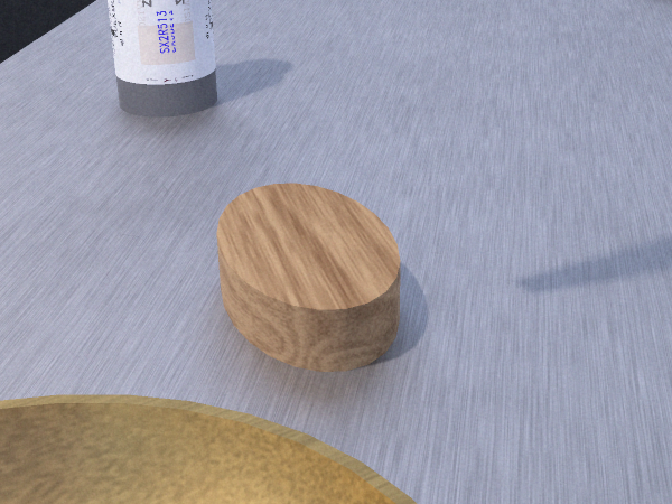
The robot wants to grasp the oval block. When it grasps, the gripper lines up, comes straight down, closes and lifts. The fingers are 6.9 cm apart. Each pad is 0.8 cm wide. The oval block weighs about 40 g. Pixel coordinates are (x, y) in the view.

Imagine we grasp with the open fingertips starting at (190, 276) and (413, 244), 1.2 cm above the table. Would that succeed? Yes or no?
Yes
